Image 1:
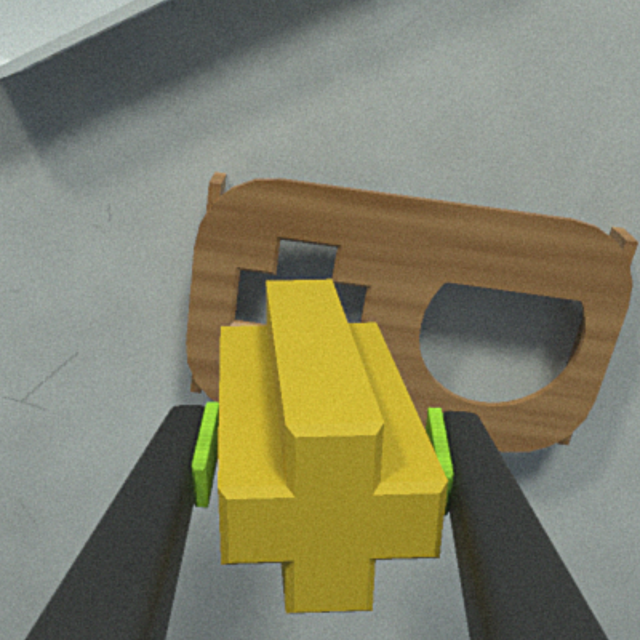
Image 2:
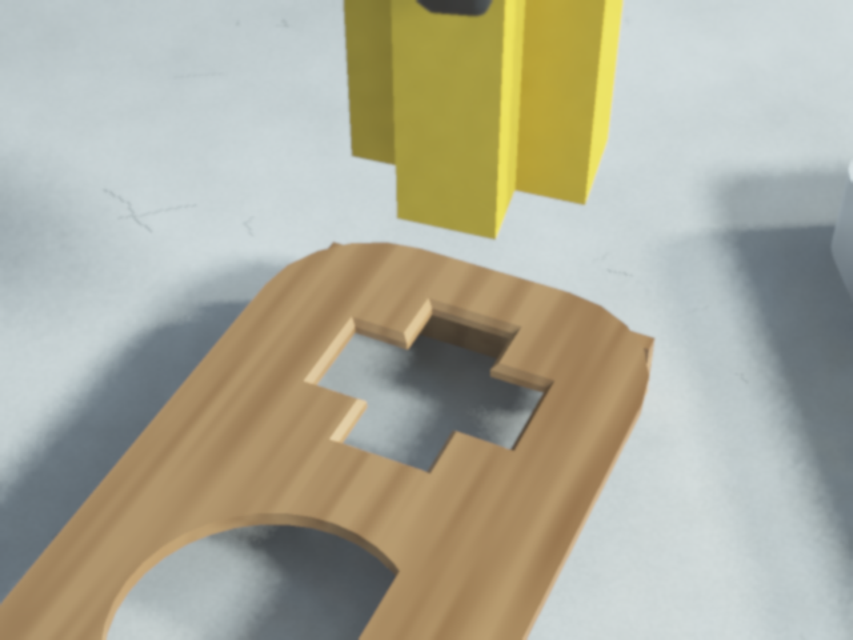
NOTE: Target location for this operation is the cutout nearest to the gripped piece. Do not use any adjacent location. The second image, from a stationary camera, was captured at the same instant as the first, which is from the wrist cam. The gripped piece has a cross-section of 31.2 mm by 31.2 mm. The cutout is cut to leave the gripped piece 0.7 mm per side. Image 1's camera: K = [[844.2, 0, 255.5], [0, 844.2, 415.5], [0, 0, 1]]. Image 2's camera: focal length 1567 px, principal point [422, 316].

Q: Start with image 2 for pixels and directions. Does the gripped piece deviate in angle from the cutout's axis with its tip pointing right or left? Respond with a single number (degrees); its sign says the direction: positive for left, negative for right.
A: 0
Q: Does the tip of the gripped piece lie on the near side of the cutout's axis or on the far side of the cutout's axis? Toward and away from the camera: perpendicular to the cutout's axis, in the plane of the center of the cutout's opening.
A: Near side
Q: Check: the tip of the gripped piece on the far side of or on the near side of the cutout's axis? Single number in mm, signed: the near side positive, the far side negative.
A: 3
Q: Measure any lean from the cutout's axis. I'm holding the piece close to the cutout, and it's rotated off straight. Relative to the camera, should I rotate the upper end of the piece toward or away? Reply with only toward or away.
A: away
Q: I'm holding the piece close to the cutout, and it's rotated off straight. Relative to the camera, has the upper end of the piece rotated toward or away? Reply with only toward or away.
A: toward
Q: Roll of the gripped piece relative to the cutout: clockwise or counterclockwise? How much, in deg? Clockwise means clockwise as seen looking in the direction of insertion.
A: Counterclockwise, 8°
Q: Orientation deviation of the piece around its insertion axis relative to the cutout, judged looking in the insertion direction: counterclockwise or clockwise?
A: counterclockwise
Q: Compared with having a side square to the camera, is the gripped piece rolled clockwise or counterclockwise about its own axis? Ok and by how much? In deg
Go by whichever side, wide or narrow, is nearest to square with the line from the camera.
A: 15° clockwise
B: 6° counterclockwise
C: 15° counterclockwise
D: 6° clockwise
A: A
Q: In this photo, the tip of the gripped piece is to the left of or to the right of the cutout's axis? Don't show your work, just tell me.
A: Right
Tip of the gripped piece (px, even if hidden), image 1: [297, 352]
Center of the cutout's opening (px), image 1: [299, 306]
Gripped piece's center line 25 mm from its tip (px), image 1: [308, 405]
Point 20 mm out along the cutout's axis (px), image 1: [296, 337]
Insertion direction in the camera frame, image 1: [0.08, -0.47, 0.88]
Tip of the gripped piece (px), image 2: [479, 154]
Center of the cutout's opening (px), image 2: [429, 380]
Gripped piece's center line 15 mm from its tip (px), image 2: [482, 65]
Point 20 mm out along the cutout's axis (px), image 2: [429, 280]
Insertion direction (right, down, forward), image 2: [0.00, 0.75, 0.67]
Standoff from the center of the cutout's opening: 44 mm
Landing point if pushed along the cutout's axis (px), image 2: [472, 395]
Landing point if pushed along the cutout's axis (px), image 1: [304, 279]
